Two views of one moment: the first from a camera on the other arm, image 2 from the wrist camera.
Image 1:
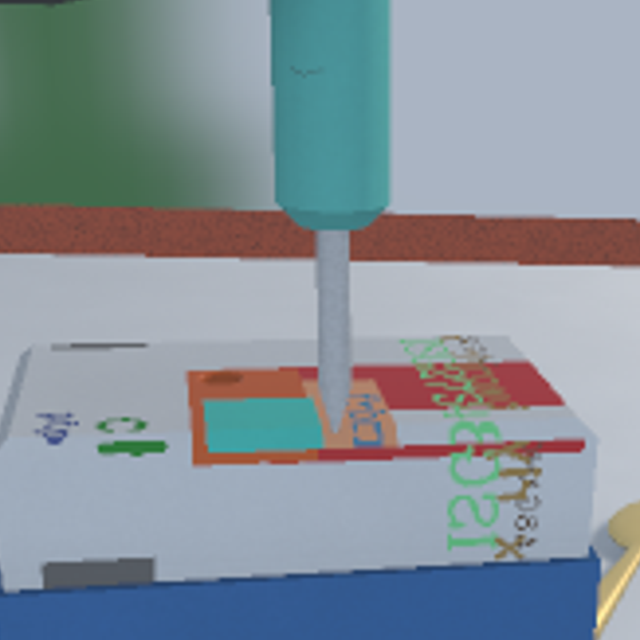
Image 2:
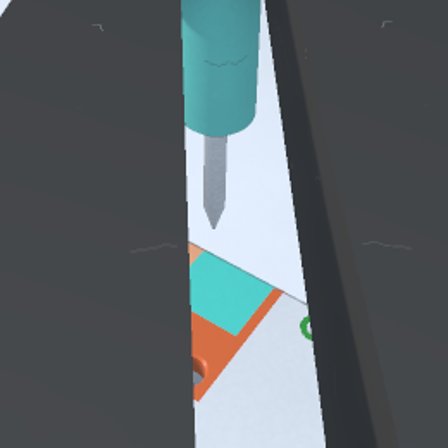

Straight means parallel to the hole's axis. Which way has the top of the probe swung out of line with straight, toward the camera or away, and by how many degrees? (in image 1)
Away from the camera, 2°
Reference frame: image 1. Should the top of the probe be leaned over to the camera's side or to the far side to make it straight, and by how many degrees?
To the camera's side, 2 degrees.
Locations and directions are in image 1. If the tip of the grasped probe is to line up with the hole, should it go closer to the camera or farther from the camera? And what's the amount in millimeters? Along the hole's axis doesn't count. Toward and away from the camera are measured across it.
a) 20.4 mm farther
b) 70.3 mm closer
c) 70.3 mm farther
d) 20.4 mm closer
a
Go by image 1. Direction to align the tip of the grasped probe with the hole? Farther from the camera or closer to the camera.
farther
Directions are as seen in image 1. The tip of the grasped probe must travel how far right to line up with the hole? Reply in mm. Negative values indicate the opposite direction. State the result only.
-11.6
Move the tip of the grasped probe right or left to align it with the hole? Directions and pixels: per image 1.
left
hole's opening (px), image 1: [220, 377]
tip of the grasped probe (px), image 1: [335, 433]
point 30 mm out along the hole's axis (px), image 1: [209, 94]
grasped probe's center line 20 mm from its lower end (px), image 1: [332, 227]
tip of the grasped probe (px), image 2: [213, 228]
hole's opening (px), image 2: [187, 369]
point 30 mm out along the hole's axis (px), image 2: [191, 190]
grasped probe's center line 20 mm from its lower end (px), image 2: [215, 122]
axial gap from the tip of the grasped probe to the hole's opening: 0.6 mm
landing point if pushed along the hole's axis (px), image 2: [213, 231]
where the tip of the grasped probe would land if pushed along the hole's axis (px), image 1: [335, 439]
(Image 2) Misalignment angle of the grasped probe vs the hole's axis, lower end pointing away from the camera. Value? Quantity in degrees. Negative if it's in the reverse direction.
1
